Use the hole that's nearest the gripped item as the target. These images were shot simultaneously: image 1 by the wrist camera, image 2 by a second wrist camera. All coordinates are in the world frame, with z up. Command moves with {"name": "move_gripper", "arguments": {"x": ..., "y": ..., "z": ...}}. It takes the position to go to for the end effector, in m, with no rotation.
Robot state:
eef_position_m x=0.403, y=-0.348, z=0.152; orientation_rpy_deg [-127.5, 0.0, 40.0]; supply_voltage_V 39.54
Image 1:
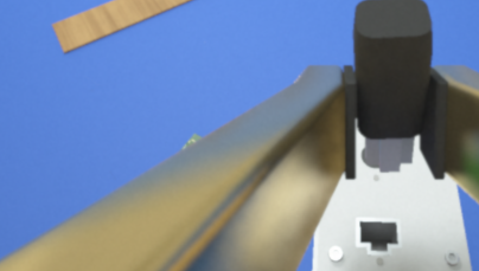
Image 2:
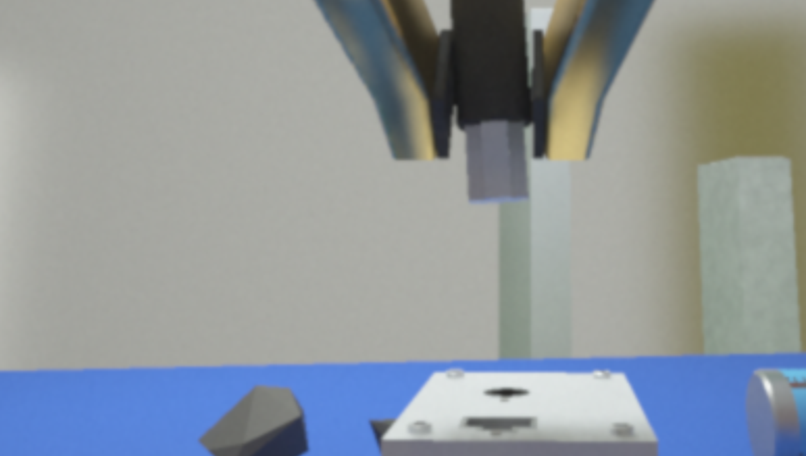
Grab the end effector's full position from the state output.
x=0.403, y=-0.348, z=0.152

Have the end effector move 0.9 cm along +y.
{"name": "move_gripper", "arguments": {"x": 0.403, "y": -0.339, "z": 0.152}}
